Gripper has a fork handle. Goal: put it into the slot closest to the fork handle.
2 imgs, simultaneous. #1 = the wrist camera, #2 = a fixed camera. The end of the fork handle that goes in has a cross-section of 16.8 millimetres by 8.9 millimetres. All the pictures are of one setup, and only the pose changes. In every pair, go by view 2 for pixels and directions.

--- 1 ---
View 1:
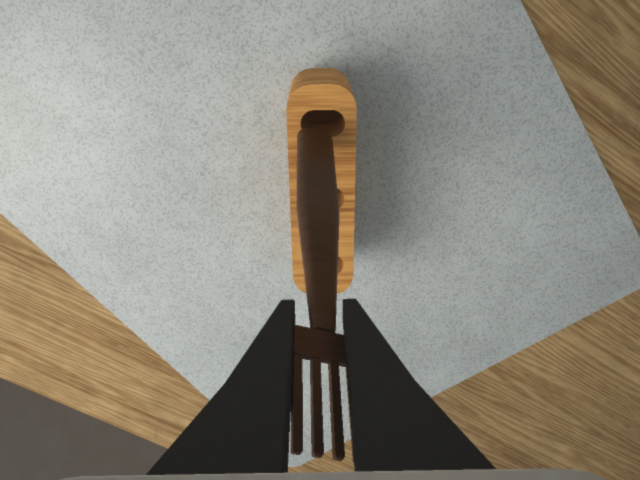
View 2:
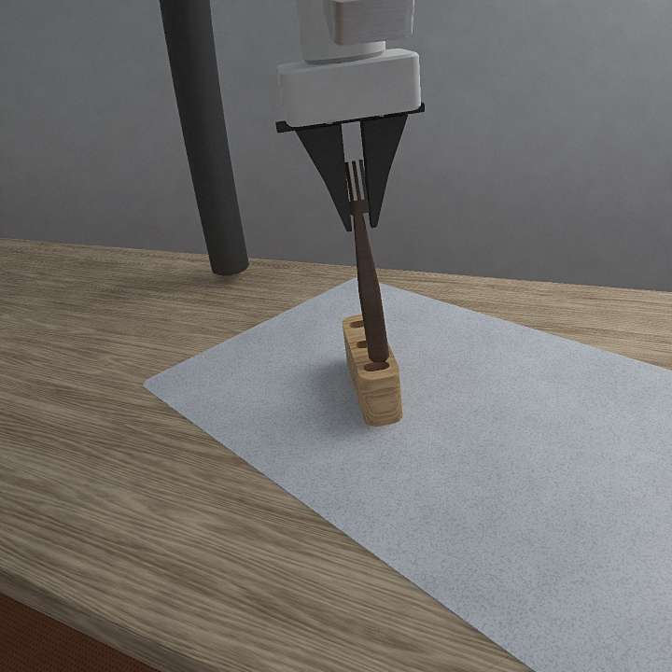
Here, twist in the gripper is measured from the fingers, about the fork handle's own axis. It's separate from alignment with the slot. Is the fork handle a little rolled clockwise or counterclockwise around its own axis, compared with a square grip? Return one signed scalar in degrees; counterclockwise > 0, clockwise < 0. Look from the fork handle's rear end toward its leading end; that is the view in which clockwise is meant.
-20
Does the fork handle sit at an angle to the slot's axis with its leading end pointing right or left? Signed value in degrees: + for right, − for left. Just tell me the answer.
3
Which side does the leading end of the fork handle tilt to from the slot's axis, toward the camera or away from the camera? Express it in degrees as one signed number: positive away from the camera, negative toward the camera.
-14
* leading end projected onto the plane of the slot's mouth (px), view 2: [379, 362]
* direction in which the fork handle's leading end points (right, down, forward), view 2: [0.16, 0.95, 0.25]
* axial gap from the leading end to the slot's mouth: 0.0010 m

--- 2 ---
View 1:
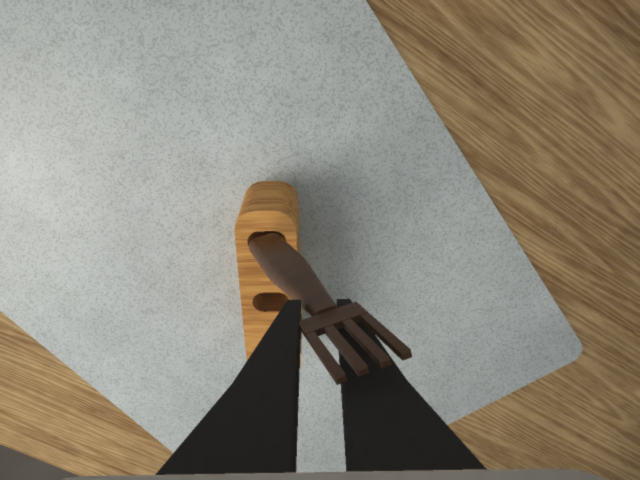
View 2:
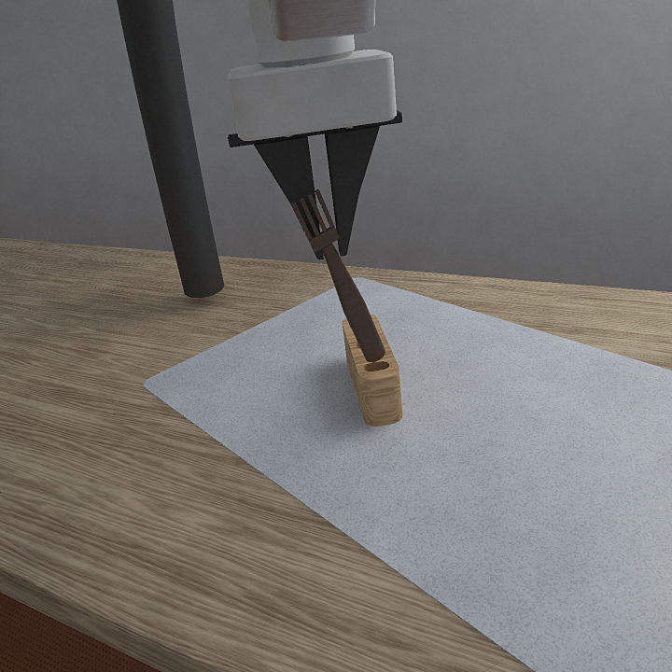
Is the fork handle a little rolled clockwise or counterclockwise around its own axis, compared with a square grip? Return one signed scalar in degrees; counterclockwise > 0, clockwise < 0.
13
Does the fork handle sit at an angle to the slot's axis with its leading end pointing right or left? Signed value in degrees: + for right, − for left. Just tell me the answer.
12
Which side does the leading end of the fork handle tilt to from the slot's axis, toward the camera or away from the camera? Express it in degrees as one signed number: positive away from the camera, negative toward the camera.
18
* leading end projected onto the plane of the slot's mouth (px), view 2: [378, 369]
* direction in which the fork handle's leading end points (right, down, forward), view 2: [0.32, 0.65, 0.69]
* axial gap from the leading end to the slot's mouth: 0.0102 m

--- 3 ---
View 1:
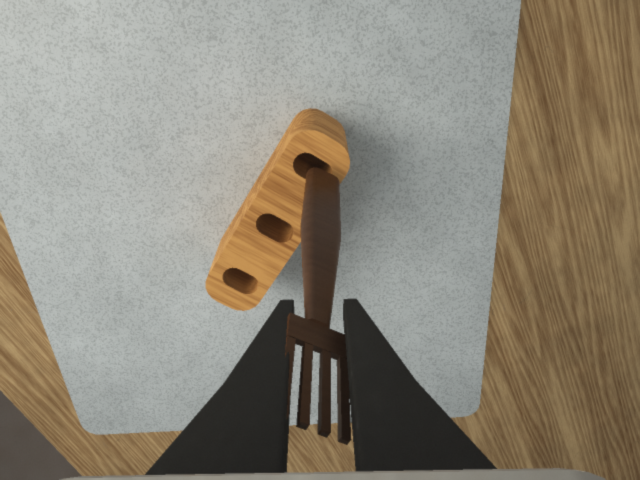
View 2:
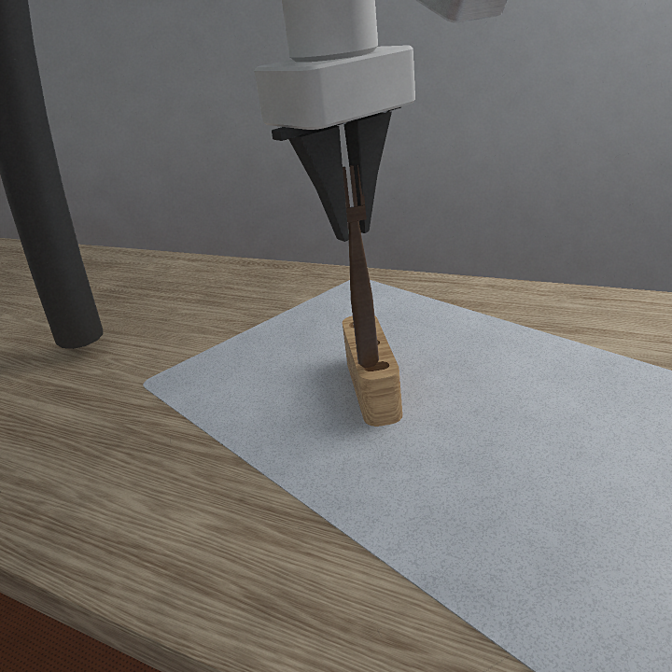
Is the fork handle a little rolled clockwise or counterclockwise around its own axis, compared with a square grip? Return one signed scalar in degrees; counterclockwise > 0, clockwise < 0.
-27
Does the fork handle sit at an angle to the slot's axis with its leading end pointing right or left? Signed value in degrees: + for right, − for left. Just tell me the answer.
0
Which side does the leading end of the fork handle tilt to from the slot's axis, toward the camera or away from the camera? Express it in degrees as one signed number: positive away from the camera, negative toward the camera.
-2
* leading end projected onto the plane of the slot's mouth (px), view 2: [369, 367]
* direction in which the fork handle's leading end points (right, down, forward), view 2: [0.12, 0.89, 0.44]
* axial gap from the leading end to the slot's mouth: 0.0019 m
